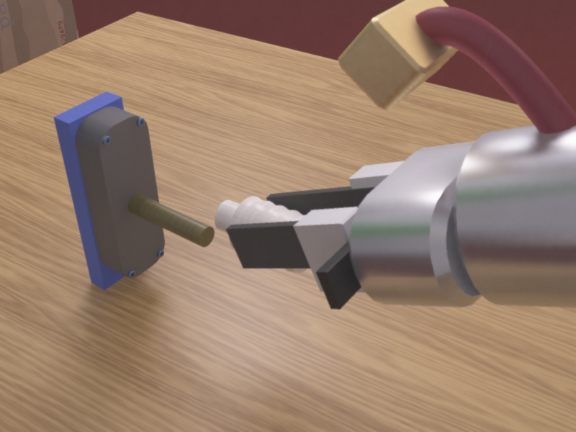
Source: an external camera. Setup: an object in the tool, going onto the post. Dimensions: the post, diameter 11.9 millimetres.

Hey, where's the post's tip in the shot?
(207, 236)
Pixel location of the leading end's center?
(224, 214)
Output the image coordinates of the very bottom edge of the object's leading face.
(218, 229)
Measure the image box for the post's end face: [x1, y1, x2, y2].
[199, 226, 214, 247]
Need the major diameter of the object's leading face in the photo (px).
31 px
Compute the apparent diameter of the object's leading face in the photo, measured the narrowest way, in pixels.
18 px
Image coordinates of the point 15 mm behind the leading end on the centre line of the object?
(245, 223)
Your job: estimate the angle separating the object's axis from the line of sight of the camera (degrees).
55.3 degrees
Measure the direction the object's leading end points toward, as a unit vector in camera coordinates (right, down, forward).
[-0.81, -0.30, 0.50]
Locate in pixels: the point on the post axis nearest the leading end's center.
(207, 237)
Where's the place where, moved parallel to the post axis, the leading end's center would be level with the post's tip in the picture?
(223, 214)
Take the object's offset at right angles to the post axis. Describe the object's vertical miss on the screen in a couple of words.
Too far up
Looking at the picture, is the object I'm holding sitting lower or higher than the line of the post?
higher
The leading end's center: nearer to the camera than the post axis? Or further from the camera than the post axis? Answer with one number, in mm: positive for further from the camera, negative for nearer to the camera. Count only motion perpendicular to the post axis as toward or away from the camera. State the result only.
5.1
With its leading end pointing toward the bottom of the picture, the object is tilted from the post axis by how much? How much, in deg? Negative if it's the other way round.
2.4
